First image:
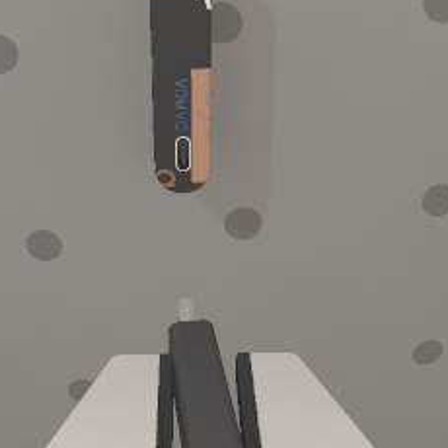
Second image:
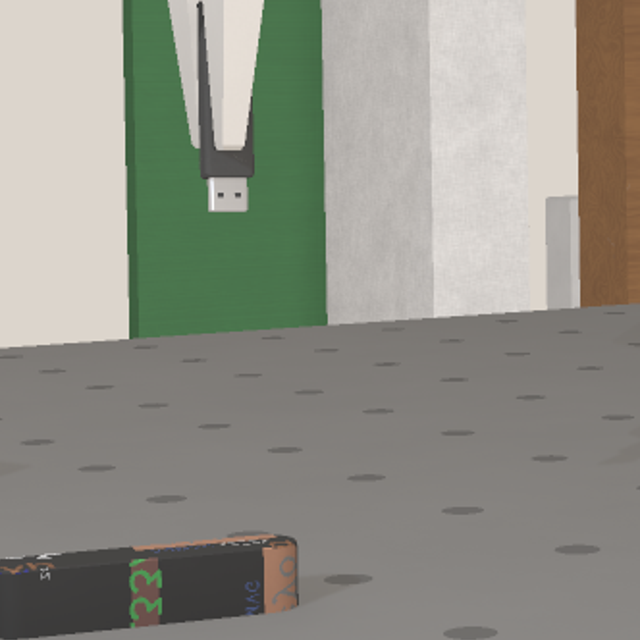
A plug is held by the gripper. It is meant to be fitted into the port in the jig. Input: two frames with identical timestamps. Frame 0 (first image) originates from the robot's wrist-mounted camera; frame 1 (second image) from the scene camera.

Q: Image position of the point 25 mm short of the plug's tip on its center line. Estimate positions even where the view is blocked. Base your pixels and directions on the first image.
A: (207,430)
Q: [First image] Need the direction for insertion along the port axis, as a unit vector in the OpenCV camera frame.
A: [0.01, -0.46, 0.89]
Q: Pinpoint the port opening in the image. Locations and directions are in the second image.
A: (243,542)
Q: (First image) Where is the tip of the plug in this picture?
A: (184,317)
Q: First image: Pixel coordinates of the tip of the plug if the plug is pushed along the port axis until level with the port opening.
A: (183,147)
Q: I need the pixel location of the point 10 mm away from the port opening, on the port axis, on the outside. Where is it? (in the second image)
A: (243,495)
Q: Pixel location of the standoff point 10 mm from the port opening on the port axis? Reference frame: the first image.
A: (183,171)
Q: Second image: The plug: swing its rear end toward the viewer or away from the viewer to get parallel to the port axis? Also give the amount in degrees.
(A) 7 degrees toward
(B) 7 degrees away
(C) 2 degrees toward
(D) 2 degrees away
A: A
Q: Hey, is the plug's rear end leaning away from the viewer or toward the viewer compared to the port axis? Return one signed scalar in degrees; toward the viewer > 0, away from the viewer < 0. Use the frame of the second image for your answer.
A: -7
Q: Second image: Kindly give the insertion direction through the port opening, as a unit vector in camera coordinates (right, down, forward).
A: [0.02, 1.00, 0.03]
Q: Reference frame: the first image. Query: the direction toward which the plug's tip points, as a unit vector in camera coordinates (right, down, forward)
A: [-0.11, -0.48, 0.87]
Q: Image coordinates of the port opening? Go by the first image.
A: (183,154)
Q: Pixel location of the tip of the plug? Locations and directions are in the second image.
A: (228,211)
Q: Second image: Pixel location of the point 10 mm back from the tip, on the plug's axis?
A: (227,163)
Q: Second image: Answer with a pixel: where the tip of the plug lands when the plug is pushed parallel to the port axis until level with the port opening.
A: (234,543)
